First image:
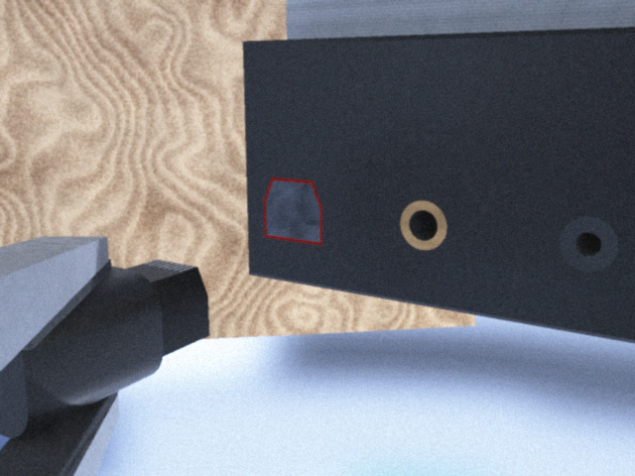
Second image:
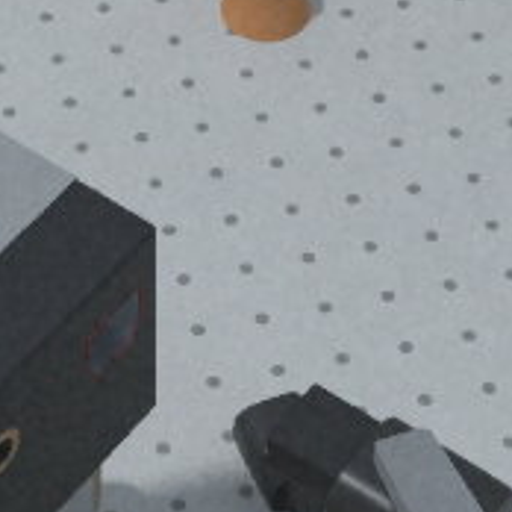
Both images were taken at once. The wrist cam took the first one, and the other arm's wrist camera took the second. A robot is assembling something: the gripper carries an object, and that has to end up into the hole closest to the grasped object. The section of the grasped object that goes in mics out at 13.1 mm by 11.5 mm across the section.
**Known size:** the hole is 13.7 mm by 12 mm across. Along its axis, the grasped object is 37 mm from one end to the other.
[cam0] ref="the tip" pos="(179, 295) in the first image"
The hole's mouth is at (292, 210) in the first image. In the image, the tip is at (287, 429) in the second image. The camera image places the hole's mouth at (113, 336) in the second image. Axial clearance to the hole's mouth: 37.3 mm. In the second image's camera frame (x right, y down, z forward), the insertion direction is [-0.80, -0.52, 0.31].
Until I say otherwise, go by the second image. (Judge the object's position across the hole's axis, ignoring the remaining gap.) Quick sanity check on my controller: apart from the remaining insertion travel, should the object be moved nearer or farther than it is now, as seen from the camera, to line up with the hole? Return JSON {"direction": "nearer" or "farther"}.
{"direction": "farther"}

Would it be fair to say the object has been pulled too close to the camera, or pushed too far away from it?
pulled

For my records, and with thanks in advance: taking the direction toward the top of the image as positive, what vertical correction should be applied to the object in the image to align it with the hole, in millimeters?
-2.0 mm
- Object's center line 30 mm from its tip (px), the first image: (24, 352)
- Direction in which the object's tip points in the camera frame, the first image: [0.54, -0.19, 0.82]
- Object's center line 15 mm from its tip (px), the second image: (366, 477)
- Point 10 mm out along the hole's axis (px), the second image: (160, 365)
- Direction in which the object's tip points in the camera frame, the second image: [-0.80, -0.52, 0.31]
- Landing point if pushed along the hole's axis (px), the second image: (103, 315)
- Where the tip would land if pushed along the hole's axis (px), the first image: (303, 250)
